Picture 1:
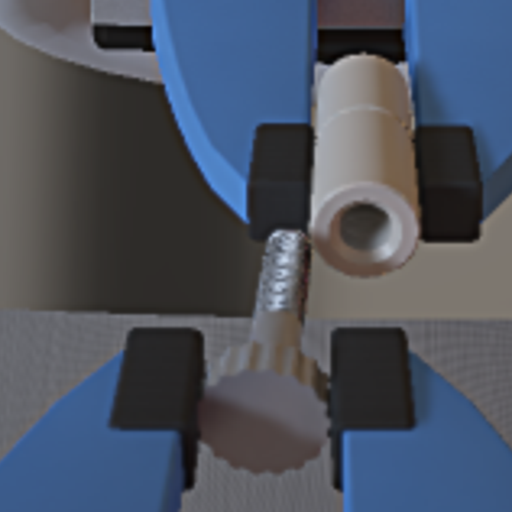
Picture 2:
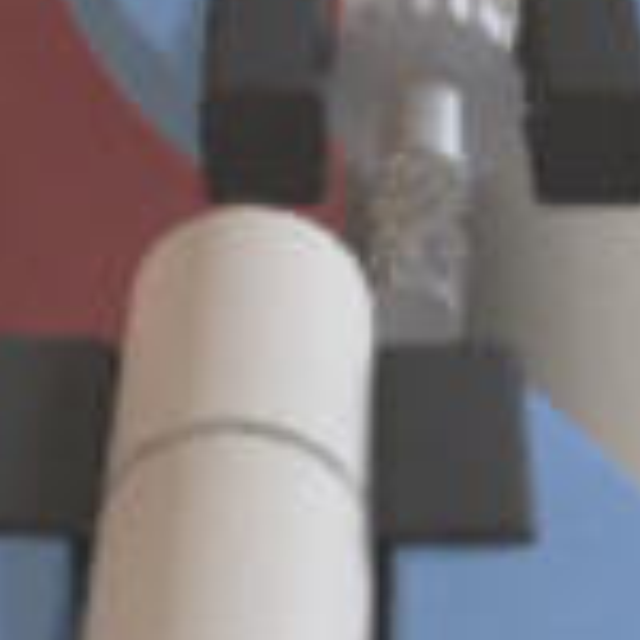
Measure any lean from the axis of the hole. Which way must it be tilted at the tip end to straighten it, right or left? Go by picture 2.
right

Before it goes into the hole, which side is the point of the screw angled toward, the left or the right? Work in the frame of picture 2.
It's angled toward the left.

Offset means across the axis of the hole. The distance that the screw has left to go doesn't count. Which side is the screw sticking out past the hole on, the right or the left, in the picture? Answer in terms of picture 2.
right

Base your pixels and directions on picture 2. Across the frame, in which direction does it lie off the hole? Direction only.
right

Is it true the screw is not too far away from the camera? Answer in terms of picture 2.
No

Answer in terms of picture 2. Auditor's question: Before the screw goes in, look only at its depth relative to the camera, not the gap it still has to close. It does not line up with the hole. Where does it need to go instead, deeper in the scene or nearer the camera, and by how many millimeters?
Nearer the camera, 1.5 mm

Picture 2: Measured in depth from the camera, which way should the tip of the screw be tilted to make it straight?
Away from the camera

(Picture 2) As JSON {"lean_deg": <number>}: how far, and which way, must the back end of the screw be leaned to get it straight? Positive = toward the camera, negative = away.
{"lean_deg": 1.5}

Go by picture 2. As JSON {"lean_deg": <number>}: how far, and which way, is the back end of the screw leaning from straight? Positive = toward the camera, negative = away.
{"lean_deg": -1.5}
